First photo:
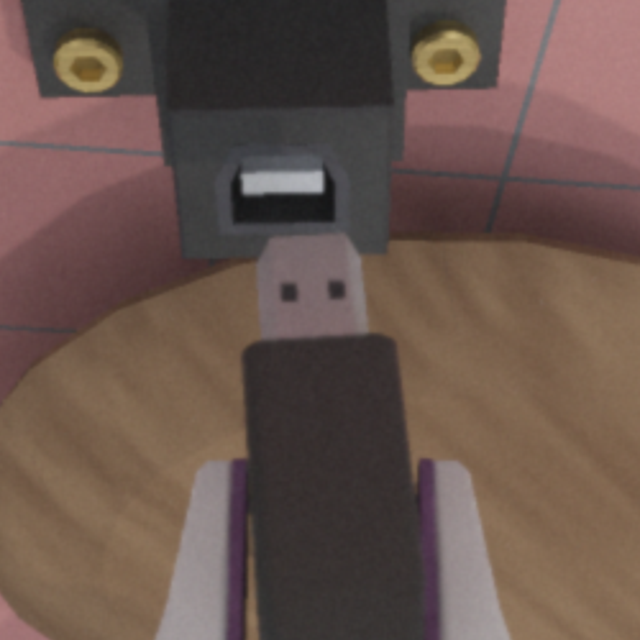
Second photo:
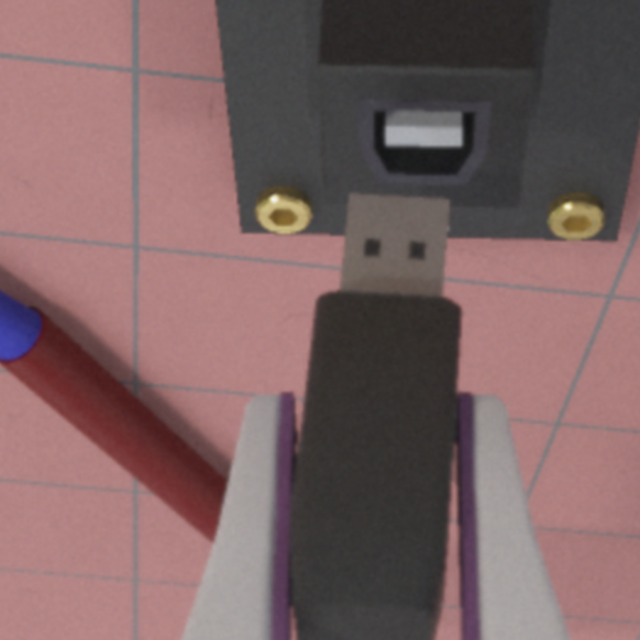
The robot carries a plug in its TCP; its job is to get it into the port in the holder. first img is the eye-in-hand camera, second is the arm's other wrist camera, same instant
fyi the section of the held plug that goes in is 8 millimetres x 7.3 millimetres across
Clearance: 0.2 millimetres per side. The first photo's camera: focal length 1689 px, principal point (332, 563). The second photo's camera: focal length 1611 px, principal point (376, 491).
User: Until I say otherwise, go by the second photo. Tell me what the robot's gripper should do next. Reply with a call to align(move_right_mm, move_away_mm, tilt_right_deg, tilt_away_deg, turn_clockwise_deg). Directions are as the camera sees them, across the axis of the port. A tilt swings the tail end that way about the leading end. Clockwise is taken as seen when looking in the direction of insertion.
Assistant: align(1.9, -0.5, 3, 0, 0)
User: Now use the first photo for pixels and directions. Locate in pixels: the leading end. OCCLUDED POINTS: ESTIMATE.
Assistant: (308, 265)
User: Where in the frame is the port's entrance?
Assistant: (282, 189)
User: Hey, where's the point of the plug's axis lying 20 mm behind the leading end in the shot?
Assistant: (327, 479)
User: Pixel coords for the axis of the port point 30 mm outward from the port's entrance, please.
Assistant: (288, 503)
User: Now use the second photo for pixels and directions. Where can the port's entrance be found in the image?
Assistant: (423, 143)
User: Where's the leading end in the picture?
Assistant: (399, 223)
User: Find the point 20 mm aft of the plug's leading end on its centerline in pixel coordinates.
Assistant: (381, 426)
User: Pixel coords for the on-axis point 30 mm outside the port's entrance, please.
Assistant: (418, 441)
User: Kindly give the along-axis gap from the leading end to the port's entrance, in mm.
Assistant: 8
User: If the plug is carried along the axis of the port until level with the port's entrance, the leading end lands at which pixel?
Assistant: (401, 147)
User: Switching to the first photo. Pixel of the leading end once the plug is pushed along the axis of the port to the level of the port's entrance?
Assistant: (306, 184)
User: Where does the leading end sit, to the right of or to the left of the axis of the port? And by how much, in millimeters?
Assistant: 2 mm right
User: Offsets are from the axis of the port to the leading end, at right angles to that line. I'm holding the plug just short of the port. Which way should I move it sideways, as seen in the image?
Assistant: Left.
